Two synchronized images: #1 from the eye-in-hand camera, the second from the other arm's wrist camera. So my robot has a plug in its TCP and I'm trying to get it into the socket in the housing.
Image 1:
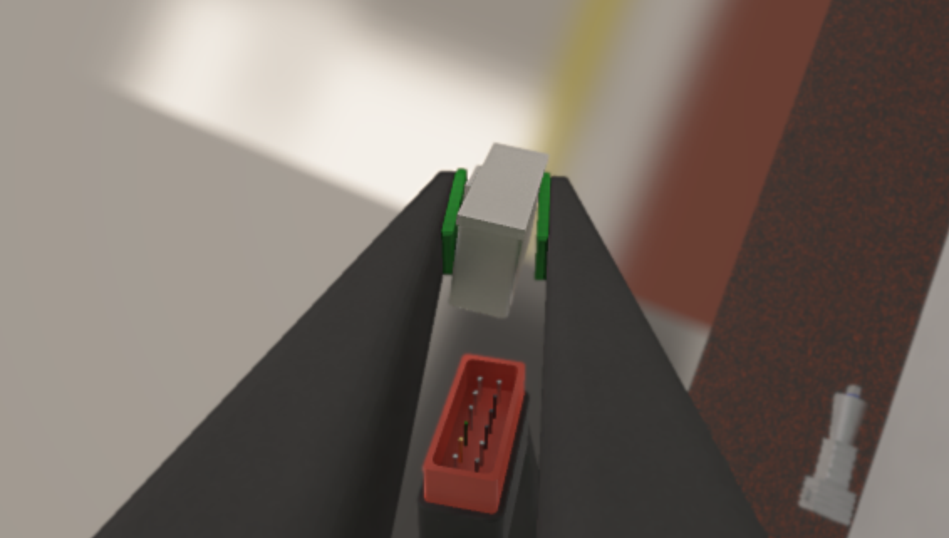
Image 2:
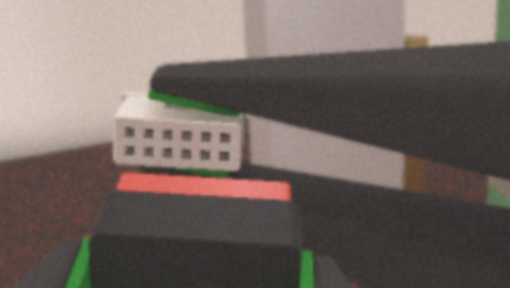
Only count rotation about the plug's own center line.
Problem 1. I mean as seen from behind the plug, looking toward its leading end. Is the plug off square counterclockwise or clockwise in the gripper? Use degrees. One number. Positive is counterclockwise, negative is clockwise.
-7
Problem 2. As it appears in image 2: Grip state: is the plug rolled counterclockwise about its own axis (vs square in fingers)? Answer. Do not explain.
Yes
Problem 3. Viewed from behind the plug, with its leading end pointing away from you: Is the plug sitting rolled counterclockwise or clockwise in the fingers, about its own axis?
Clockwise
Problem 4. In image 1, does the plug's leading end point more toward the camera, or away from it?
Away
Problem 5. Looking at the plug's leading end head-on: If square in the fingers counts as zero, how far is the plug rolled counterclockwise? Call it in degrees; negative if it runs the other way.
7
